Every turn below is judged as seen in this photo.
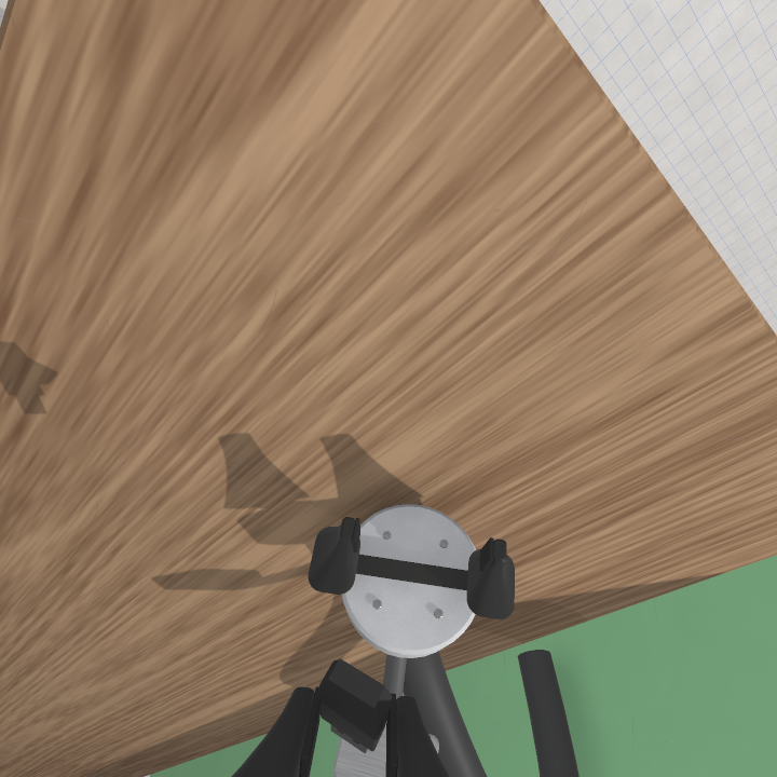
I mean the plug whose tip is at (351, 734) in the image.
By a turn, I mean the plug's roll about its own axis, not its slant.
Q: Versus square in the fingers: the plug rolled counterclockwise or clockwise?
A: clockwise

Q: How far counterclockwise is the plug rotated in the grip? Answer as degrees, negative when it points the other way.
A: -24.5
